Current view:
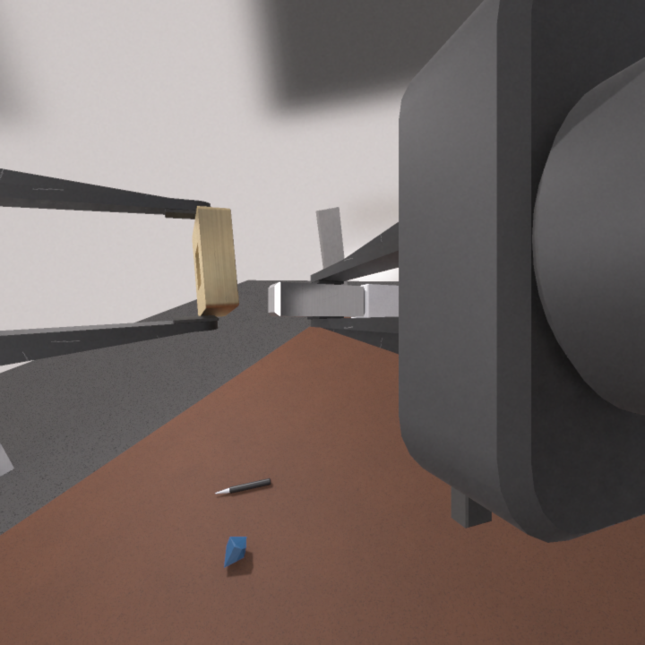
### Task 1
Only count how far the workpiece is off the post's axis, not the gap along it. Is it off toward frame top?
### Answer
Yes
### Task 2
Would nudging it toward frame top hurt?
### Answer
Yes
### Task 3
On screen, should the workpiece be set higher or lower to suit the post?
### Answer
lower
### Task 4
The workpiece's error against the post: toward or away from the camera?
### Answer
Toward
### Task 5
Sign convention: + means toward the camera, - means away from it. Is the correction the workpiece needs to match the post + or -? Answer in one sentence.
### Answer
The correction is -.
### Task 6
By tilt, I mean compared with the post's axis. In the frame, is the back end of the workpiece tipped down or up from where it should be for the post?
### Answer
down
